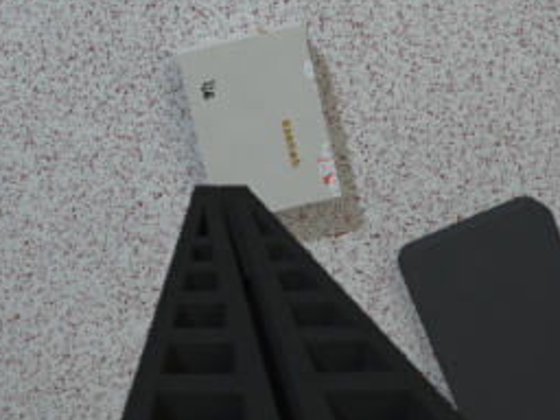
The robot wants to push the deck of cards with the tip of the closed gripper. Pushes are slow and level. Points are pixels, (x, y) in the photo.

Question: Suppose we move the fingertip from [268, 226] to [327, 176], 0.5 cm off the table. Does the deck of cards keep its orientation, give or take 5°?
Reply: No.
